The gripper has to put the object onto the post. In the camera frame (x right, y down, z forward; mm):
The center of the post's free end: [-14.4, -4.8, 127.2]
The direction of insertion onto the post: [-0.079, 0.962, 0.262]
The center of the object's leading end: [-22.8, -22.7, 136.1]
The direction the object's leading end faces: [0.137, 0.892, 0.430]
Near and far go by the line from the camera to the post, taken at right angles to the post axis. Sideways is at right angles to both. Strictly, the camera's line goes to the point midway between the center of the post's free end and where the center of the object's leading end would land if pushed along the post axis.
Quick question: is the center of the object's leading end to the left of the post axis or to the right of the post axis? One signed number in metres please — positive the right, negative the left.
-0.008
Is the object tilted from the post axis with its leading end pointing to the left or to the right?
Right
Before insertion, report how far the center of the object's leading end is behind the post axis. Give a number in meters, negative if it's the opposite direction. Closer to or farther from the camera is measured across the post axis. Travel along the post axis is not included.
0.014
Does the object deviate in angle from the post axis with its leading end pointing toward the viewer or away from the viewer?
Away
